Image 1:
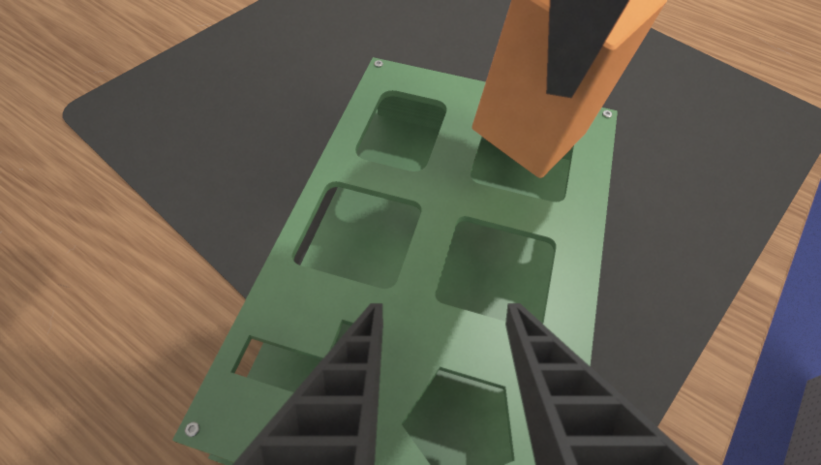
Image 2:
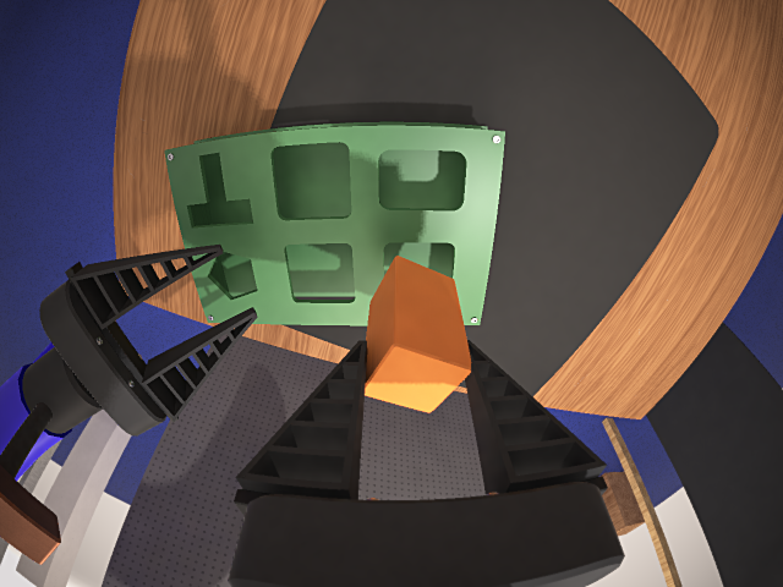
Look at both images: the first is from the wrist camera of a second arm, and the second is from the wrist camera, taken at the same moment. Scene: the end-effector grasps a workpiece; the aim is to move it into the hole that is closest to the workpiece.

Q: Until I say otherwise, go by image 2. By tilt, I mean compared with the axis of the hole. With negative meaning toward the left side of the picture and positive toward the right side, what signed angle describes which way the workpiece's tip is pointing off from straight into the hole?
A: +2.1°
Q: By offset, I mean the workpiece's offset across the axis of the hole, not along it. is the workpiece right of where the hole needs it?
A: no
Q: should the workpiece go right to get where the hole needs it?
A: yes
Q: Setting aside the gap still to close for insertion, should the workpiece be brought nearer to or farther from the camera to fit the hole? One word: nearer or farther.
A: farther
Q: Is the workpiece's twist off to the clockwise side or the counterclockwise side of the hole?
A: clockwise
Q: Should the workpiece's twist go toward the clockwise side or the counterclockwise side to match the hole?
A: counterclockwise
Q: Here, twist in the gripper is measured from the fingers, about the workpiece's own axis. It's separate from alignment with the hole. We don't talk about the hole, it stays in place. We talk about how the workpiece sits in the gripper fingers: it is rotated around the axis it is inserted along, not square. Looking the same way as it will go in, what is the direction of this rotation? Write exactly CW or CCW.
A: CW
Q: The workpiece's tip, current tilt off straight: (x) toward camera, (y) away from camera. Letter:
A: x
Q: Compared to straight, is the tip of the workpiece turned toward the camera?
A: Yes
